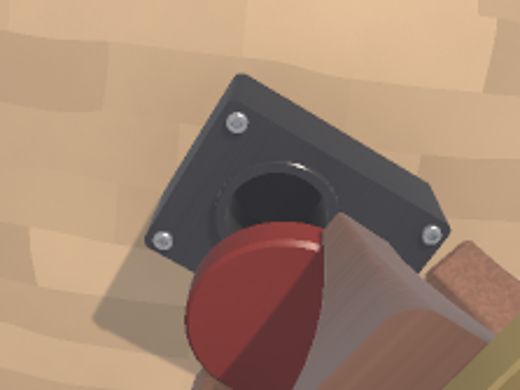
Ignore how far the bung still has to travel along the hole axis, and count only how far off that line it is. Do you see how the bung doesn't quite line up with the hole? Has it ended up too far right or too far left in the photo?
It's ended up too far right.

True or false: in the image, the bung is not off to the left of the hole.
True

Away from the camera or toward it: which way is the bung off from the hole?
toward

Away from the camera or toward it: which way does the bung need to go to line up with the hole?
away

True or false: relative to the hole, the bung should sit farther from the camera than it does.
True
